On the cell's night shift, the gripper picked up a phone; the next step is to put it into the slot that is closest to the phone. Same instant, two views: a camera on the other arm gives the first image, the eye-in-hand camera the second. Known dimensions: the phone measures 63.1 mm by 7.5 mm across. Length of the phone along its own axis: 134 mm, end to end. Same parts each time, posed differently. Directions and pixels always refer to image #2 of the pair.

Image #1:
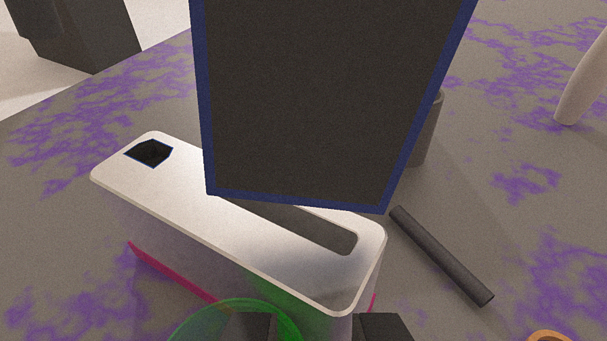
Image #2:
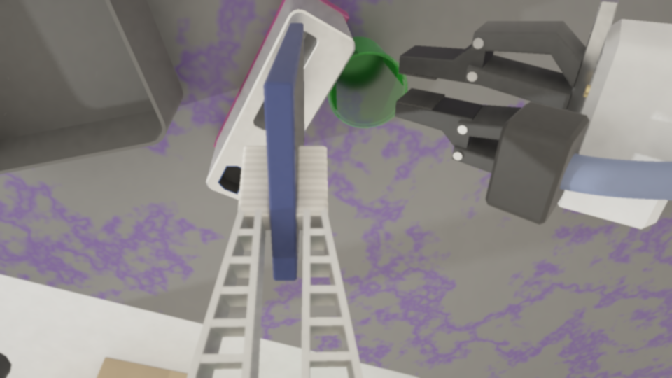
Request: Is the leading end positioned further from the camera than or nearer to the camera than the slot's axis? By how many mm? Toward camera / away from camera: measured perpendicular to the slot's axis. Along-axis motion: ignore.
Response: Nearer, 8.3 mm
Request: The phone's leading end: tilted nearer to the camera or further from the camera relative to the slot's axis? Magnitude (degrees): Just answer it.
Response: Further, 9°
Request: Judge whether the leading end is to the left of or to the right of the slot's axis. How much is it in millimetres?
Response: Right, 8.1 mm

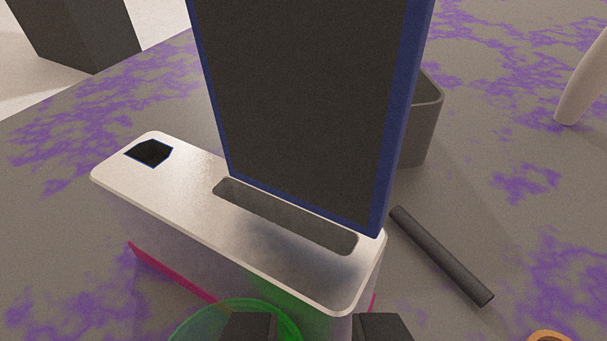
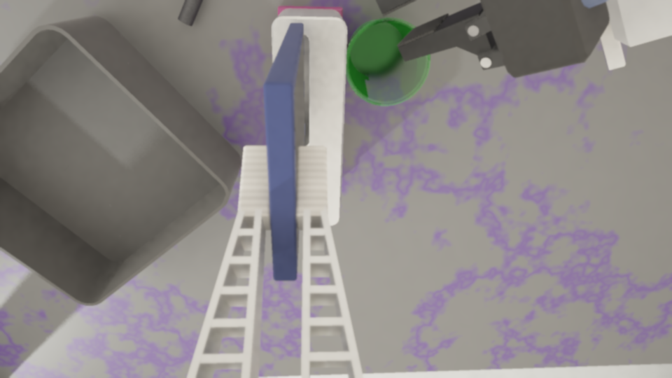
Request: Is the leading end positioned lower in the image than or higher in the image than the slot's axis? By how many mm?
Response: Higher, 10.0 mm
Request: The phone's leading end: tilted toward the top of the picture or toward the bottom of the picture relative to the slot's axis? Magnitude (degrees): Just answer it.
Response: 0°
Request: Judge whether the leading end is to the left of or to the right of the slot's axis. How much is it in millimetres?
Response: Left, 0.3 mm

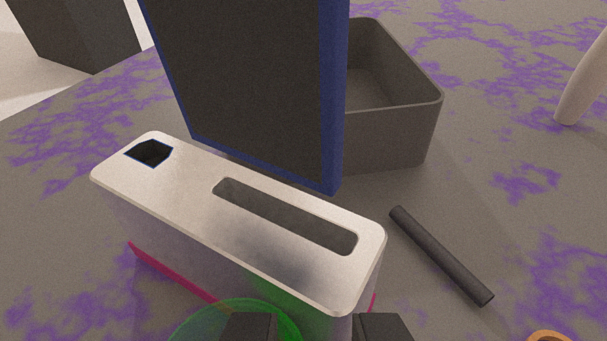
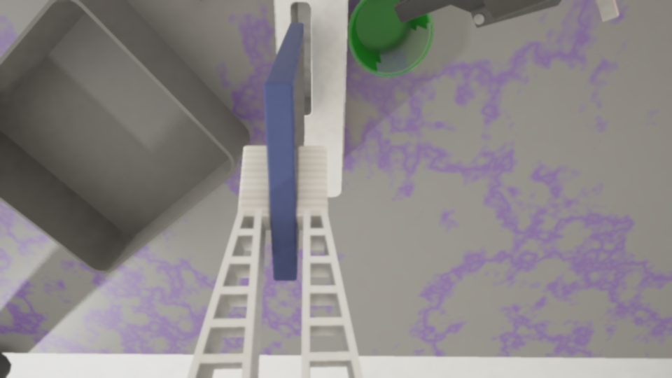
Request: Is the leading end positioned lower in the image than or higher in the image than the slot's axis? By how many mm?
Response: Lower, 6.2 mm
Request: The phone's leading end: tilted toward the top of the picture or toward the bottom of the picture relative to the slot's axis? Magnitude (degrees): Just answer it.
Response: 0°

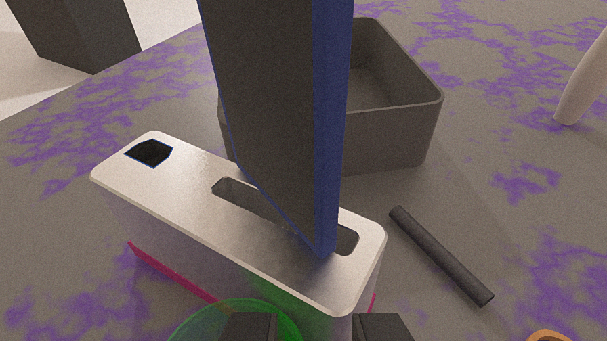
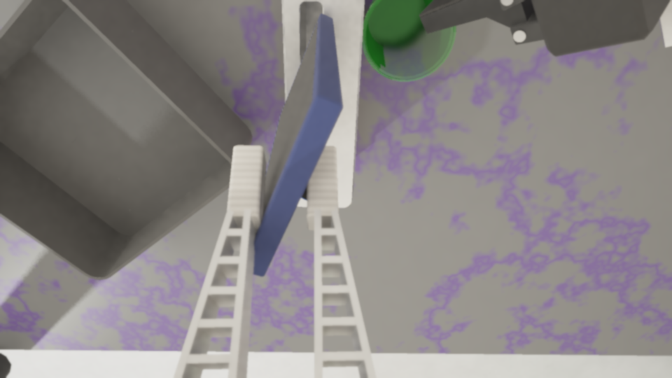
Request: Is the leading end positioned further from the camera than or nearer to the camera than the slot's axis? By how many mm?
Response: Further, 2.6 mm
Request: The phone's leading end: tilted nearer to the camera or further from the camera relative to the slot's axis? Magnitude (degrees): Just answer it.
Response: Further, 1°
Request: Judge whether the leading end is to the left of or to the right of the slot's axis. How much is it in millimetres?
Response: Left, 3.1 mm
